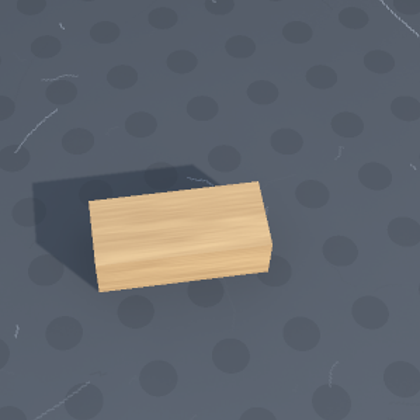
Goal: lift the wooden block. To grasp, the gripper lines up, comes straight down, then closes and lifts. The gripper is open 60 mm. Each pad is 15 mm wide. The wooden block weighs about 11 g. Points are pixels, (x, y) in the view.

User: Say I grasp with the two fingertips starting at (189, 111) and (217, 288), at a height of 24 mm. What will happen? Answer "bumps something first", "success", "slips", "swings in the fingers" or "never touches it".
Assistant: never touches it
